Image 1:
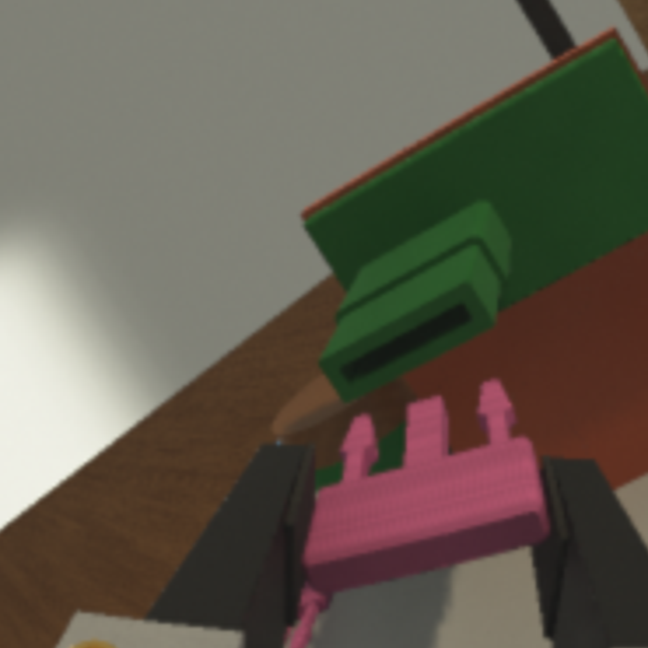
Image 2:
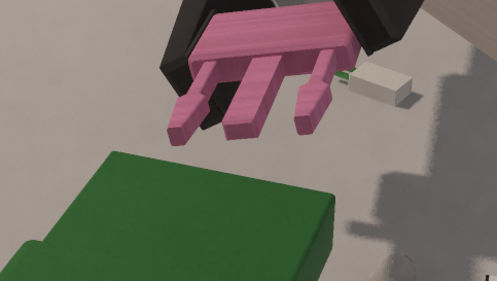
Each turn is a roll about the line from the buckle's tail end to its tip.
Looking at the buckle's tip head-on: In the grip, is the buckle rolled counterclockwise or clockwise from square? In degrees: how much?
clockwise, 20 deg
